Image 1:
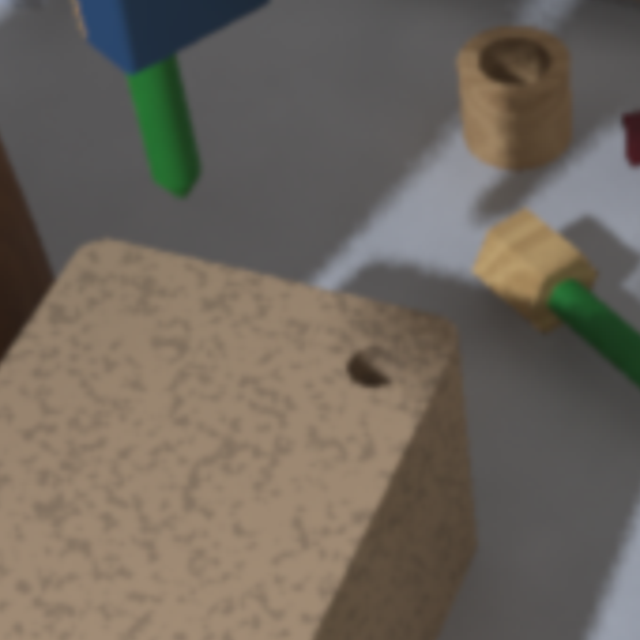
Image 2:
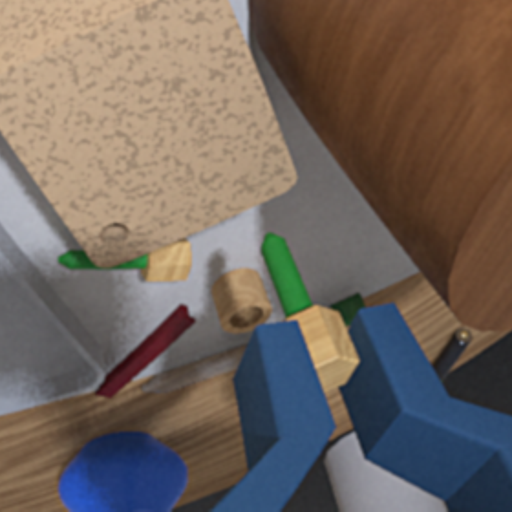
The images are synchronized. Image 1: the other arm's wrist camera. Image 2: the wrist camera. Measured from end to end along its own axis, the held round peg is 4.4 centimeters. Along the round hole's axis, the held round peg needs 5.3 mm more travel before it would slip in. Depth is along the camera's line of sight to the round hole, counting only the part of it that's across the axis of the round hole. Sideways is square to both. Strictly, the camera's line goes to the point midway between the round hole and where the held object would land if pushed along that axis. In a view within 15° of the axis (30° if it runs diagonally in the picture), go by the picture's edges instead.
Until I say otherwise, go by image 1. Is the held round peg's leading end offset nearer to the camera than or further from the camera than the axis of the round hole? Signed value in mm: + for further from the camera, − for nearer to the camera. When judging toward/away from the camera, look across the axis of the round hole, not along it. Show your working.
Image 1: tip at [182, 194], round hole at [374, 367]
Image 2: tip at [268, 234], round hole at [114, 233]
Let g be the gap along the axis, d the offset away from image 1's camera, and s the offset to the right in image 1
s ≈ -20.3 mm
In image 1 it looks 26.2 mm out along the axis: 0.69 g + 0.73 d + 0.04 s = 26.2
In image 2 it looks 37.4 mm across the axis (right is positive): 0.72 d - 0.69 s = 37.4
Solving: g = 4.8 mm, d = 32.5 mm
Answer: 32.5
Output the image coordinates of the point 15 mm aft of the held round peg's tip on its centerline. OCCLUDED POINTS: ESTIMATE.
[161, 105]
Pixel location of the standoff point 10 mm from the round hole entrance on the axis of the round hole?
[366, 312]
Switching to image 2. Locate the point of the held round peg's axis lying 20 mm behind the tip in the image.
[292, 294]
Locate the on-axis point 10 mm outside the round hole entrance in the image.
[119, 263]
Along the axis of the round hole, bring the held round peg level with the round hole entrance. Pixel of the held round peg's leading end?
[262, 220]
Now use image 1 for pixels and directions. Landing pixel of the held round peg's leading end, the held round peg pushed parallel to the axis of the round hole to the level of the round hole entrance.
[189, 223]
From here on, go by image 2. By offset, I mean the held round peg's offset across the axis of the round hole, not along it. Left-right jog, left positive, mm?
35.9 mm
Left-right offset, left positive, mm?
-35.9 mm
